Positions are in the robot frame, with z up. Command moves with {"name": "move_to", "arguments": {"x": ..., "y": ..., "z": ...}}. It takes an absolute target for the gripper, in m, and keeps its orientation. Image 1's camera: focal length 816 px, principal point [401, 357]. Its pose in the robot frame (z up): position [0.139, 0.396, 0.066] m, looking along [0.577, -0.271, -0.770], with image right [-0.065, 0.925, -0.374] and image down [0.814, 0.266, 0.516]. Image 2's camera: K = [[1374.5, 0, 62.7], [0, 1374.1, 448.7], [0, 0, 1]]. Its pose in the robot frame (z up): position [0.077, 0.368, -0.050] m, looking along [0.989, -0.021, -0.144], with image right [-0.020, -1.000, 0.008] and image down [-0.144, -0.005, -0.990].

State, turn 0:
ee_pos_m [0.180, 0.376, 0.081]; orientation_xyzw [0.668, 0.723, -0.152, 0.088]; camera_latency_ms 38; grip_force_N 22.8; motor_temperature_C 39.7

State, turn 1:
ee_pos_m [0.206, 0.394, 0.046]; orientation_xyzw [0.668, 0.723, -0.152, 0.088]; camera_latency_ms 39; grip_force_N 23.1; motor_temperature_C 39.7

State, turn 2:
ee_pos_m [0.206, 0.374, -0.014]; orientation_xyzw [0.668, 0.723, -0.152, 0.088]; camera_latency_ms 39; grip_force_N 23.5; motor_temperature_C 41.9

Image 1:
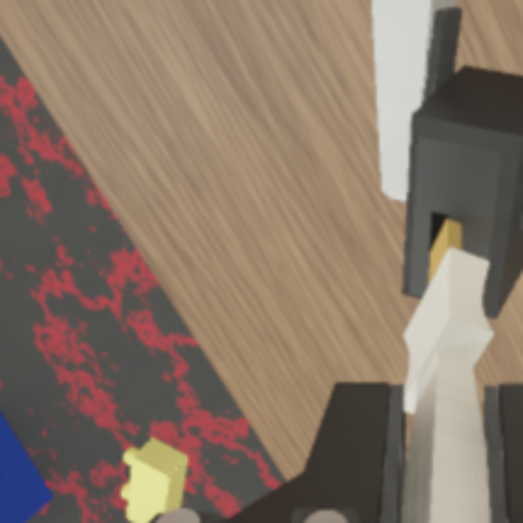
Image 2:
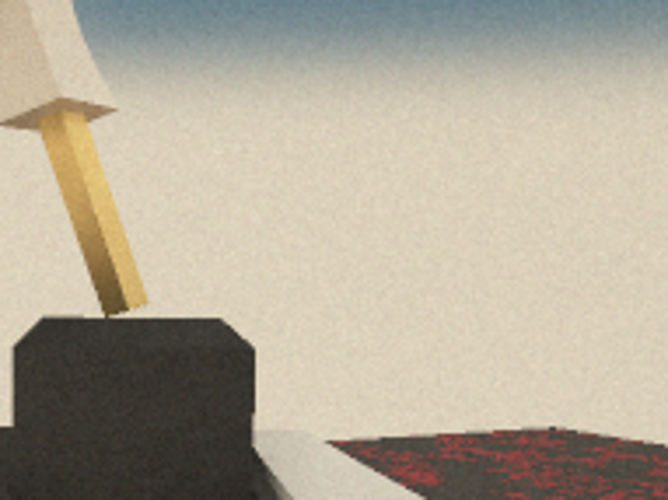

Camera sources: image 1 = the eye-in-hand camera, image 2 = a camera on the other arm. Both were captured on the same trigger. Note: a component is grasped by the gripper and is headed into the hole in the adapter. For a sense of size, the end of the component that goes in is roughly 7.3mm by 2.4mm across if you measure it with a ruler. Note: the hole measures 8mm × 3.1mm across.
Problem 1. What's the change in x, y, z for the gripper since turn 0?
[0.026, -0.002, -0.095]
